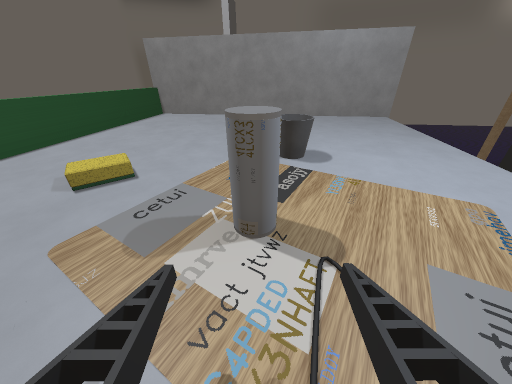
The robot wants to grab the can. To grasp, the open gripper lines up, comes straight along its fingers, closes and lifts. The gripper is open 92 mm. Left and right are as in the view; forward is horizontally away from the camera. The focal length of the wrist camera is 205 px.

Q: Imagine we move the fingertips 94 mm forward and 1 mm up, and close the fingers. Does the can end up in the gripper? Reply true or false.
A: false

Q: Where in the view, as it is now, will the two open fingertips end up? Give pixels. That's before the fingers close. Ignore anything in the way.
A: (209, 188) and (305, 187)

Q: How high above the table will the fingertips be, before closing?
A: 68 mm

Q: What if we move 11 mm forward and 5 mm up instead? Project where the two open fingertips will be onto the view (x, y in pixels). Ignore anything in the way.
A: (179, 250) and (336, 249)

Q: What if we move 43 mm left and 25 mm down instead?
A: (113, 298) and (263, 298)
